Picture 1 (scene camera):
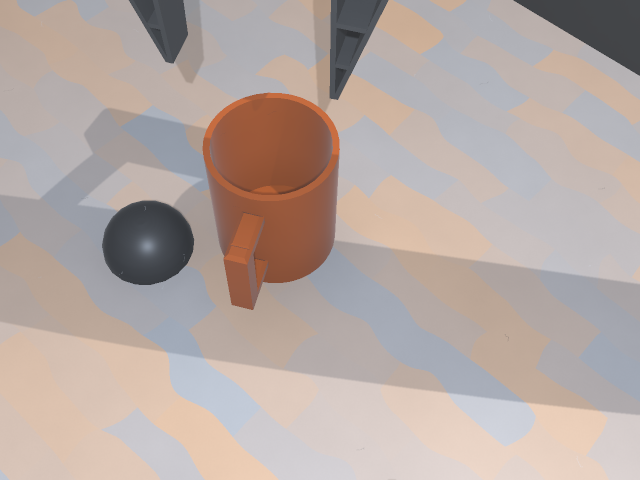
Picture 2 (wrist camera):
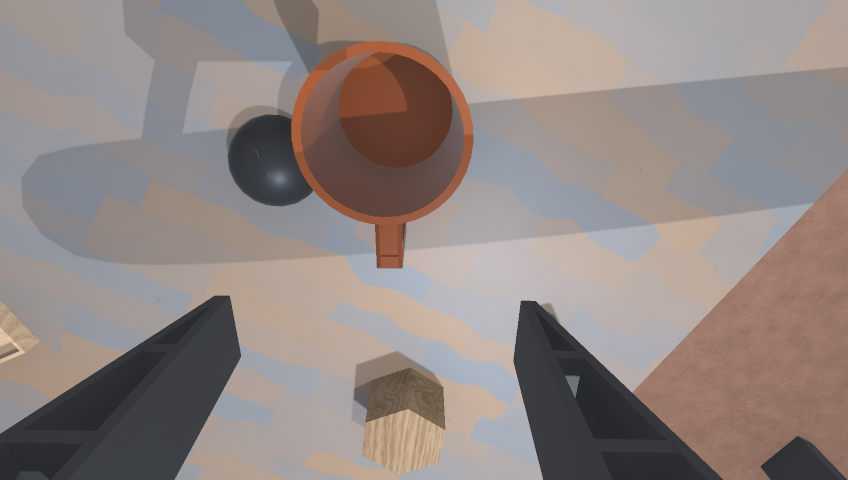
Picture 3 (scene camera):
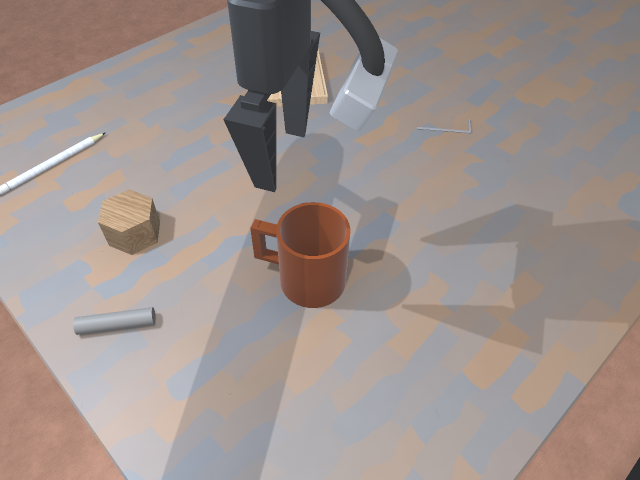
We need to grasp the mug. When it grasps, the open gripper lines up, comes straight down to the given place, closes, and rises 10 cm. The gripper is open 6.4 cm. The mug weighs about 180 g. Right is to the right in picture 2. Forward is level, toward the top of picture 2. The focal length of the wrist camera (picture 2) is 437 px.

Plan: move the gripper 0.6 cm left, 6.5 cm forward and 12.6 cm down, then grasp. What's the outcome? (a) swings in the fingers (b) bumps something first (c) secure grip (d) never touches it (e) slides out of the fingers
e

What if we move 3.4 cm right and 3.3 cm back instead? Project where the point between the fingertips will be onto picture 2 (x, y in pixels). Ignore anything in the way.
(514, 436)

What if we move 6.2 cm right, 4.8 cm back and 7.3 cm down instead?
(544, 321)
